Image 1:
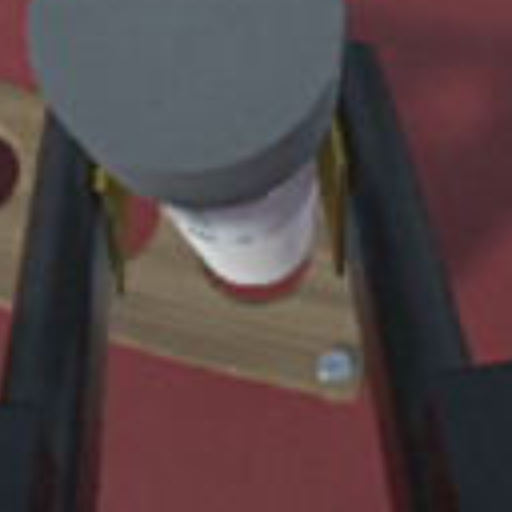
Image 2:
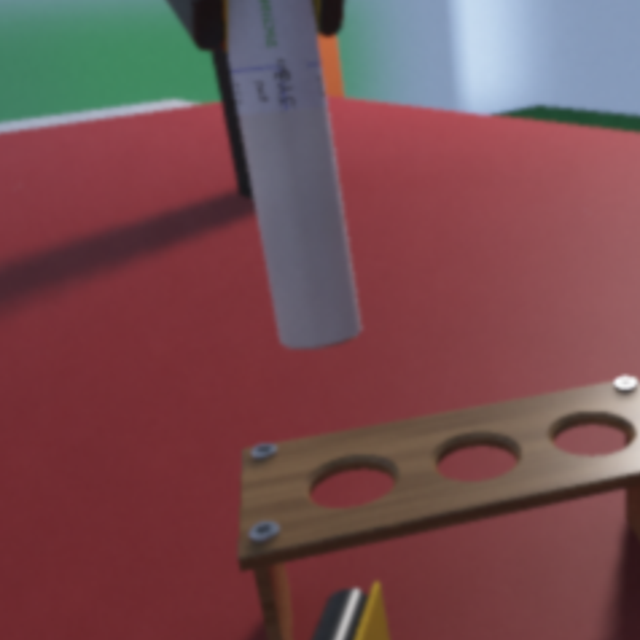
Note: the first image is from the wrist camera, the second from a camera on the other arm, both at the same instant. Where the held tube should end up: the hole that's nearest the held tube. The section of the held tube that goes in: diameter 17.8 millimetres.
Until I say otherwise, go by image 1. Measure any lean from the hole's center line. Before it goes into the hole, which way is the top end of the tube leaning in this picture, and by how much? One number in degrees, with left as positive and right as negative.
2°
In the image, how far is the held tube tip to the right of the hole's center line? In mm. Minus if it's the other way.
0.0
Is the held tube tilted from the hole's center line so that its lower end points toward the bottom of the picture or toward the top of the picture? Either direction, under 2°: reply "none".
up
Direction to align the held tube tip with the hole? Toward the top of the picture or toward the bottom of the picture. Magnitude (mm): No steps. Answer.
5.5 mm up
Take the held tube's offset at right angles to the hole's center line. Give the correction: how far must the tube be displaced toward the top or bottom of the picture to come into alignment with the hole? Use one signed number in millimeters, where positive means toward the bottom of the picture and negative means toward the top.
-5.5 mm
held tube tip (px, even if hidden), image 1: (255, 230)
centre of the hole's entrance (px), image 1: (258, 249)
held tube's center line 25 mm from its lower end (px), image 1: (246, 204)
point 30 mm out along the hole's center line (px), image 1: (254, 205)
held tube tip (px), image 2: (321, 338)
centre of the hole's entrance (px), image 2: (351, 479)
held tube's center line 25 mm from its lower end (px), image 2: (303, 227)
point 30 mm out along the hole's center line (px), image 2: (334, 363)
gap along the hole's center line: 34.2 mm
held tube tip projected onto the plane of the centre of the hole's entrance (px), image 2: (342, 469)
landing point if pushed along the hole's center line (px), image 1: (259, 277)
